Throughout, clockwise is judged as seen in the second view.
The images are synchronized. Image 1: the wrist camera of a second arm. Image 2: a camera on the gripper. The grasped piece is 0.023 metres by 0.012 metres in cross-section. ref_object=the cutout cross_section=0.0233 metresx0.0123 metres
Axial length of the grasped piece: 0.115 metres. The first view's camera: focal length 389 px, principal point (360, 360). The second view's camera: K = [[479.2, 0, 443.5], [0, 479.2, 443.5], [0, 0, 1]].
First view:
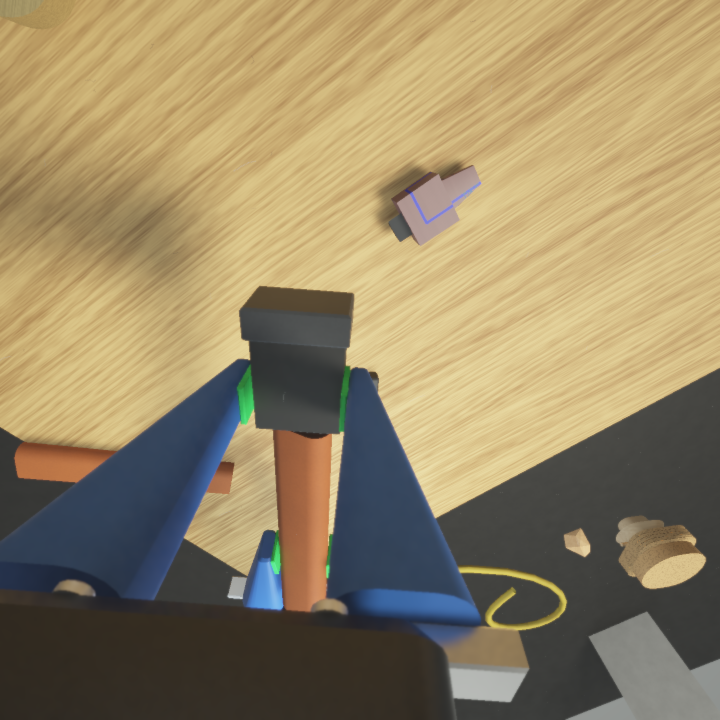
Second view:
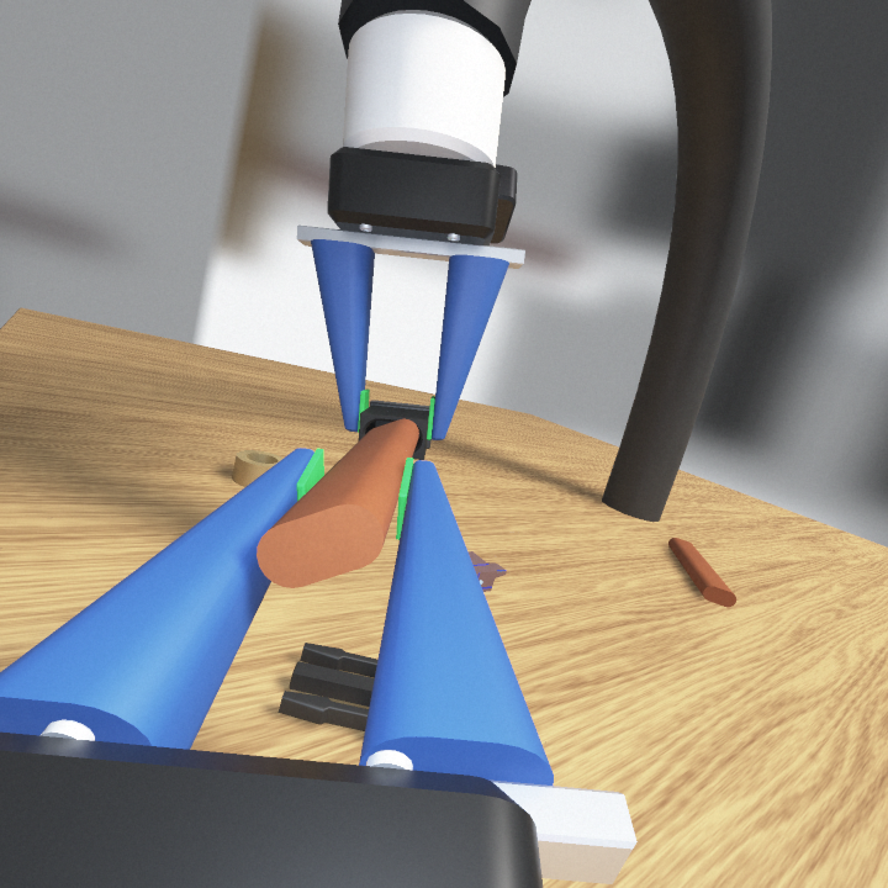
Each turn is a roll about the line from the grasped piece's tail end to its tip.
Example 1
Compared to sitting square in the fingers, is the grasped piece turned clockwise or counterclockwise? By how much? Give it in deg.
Counterclockwise, 24.6 degrees
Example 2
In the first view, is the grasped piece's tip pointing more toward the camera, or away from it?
Toward
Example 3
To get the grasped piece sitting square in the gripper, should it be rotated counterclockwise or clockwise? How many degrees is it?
Clockwise, 24.6 degrees
